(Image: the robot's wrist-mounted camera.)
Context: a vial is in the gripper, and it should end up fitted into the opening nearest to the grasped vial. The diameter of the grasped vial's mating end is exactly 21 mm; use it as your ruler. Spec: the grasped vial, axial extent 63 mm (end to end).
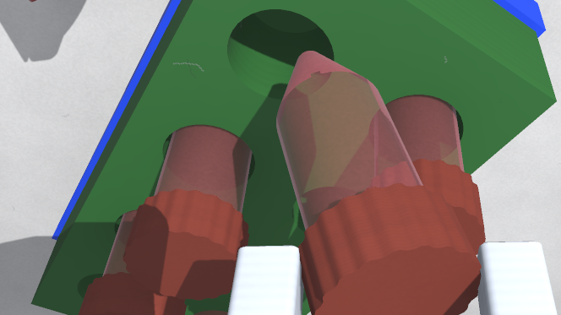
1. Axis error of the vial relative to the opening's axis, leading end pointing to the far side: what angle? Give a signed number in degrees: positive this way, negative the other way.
3
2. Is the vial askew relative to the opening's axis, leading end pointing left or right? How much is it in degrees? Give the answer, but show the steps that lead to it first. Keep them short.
Leading end at x=309, y=61
50 mm back along its center line: x=376, y=239
If it were straight, that would be at x=290, y=249
The difference has a component of 83.7 px right
At about 6.24 px/mm, that's 83.7 / 6.24 = 13.4 mm
Its back end leans asin(13.4 / 50) = 16° that way, so its leading end points left
Final answer: 16 deg left
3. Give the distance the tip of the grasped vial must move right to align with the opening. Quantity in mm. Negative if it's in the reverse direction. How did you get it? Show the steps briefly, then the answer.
Leading end at x=309, y=61, opening at x=281, y=57
Gap along the axis ≈ 7.2 mm
Pushed straight in, it lands at x=311, y=41
Its miss has a component of 28.0 px right
Scale that way ≈ 4.61 px/mm
Offset = 28.0 / 4.61 = 6.1 mm
Final answer: -6.1
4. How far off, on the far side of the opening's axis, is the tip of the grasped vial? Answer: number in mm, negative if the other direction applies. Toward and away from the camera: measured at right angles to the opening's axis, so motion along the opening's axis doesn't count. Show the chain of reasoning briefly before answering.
Leading end at x=309, y=61, opening at x=281, y=57
Gap along the axis ≈ 7.2 mm
Pushed straight in, it lands at x=311, y=41
Its miss has a component of 20.5 px to the near side
Scale that way ≈ 3.87 px/mm
Offset = 20.5 / 3.87 = 5.3 mm
Final answer: -5.3
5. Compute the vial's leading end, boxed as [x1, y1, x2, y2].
[297, 50, 321, 72]
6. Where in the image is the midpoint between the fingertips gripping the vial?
x=389, y=259
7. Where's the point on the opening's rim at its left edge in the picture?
x=227, y=48
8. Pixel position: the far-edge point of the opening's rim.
x=276, y=98
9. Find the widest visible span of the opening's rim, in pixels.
108
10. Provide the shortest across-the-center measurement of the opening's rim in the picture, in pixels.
88
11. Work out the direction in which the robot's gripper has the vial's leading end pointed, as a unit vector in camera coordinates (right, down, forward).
[-0.28, -0.74, 0.62]
